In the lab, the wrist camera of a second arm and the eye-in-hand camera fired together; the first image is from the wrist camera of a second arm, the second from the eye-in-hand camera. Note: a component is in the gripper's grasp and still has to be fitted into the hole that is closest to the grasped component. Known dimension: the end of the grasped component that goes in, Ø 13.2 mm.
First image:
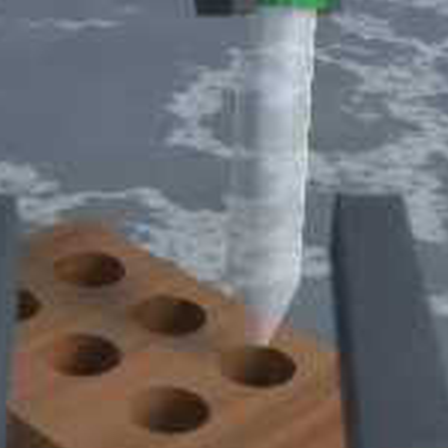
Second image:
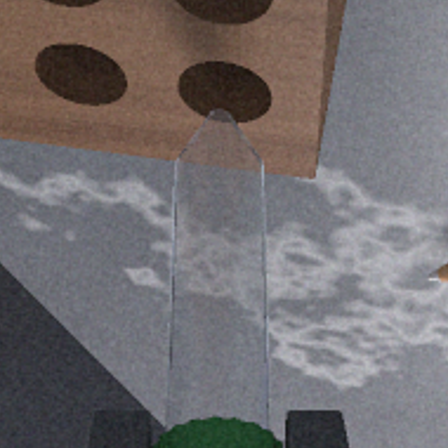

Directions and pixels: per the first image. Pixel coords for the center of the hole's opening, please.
(255, 365)

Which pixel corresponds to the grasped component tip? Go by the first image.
(258, 344)

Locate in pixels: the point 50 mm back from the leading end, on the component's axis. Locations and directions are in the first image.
(274, 73)

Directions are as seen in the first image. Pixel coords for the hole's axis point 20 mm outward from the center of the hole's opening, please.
(266, 271)

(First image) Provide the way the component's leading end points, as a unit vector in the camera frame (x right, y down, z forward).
[-0.05, 0.99, 0.16]

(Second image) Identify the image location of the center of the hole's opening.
(224, 93)

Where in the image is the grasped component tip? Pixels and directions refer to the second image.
(219, 117)

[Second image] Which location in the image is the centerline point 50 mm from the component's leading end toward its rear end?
(218, 376)

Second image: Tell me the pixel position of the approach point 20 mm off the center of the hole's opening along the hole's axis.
(200, 200)

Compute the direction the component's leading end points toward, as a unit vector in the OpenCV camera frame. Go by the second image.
[0.01, -0.79, 0.61]

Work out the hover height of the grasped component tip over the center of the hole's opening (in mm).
4.6 mm

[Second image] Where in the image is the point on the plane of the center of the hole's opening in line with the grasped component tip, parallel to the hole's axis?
(224, 93)

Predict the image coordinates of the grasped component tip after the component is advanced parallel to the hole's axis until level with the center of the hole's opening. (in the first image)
(255, 365)

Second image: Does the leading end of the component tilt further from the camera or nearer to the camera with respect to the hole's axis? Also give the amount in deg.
further, 14°

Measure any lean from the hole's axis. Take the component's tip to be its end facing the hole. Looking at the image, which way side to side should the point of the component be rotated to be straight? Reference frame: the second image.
Right
